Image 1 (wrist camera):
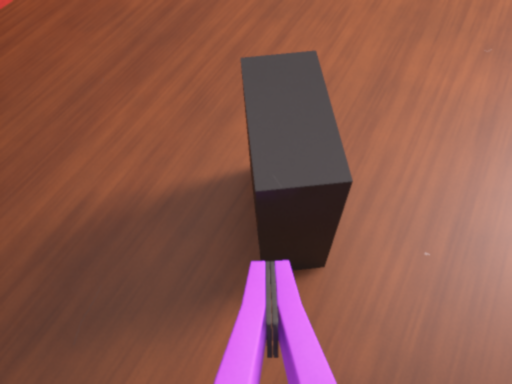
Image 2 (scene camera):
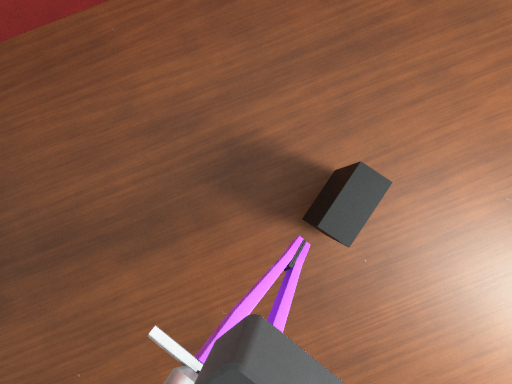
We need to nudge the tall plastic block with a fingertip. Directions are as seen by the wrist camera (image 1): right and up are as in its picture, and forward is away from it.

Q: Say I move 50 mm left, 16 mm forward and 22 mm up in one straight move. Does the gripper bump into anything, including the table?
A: No.

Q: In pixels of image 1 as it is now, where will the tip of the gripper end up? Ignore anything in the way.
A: [134, 208]

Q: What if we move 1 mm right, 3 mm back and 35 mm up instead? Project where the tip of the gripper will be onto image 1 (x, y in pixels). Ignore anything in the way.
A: [274, 171]

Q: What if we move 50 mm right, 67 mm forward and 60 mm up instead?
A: [362, 130]
